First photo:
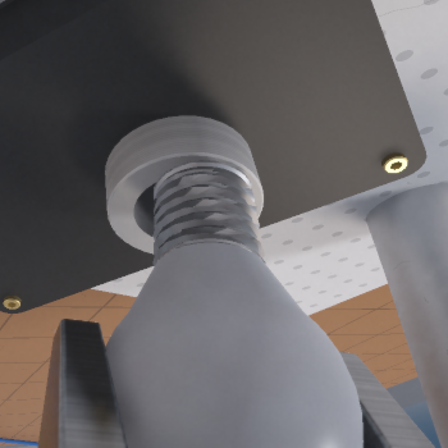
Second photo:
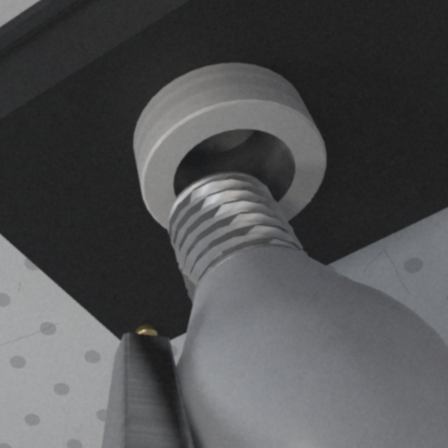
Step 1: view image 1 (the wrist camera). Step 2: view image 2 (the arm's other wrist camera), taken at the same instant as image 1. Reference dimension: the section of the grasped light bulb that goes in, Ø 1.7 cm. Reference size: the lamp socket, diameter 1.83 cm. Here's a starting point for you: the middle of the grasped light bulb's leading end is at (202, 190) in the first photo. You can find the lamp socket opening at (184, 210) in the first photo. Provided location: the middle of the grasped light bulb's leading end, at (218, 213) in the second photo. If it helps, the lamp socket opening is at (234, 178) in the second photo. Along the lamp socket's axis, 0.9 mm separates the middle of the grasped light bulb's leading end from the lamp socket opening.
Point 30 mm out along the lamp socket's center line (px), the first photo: (212, 366)
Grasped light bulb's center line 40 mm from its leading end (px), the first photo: (222, 431)
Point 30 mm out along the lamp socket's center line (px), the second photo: (293, 348)
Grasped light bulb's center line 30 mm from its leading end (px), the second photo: (293, 375)
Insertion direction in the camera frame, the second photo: [-0.08, -0.59, 0.80]
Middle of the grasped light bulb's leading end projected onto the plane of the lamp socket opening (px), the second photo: (217, 209)
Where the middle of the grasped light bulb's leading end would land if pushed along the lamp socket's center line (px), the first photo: (201, 186)

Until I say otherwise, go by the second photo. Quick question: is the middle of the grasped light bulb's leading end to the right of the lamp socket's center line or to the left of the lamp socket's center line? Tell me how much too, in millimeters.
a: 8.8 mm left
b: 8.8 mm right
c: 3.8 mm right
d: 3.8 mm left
d

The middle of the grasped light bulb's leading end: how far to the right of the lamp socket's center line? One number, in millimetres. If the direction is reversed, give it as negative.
-3.8

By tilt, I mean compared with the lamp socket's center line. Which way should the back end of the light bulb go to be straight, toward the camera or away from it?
Away from the camera, by 2°.

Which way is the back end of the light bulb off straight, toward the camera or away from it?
Toward the camera, by 2°.

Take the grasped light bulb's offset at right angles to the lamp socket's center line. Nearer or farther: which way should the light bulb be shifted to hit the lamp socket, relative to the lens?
Nearer

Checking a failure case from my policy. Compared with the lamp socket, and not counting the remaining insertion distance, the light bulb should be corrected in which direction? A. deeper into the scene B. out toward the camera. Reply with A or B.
B

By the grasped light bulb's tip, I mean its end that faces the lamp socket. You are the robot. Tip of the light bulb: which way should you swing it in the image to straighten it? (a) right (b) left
a

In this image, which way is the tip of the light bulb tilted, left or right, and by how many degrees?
Left, 6 degrees

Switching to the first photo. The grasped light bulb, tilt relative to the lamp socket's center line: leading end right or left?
Right

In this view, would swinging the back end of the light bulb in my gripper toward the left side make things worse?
Yes
